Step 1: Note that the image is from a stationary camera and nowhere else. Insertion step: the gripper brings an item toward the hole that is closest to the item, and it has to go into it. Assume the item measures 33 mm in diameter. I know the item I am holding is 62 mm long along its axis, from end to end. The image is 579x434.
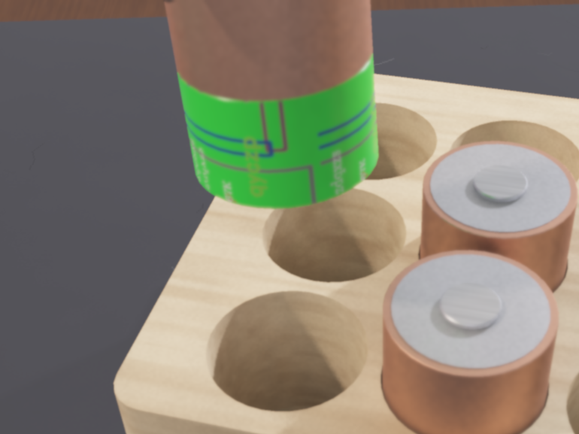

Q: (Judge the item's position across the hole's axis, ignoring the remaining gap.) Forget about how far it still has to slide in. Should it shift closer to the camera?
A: Yes
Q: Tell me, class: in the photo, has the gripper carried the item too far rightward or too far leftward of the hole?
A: It has carried it too far rightward.
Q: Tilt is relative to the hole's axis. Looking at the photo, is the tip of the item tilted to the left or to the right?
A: To the right.
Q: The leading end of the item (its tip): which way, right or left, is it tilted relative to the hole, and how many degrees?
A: Right, 1.6°
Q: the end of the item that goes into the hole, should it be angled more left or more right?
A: left
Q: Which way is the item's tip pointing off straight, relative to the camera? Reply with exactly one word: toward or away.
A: toward
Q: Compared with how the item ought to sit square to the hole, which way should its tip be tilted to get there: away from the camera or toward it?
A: Away from the camera
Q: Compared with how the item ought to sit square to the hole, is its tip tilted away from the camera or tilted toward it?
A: Toward it
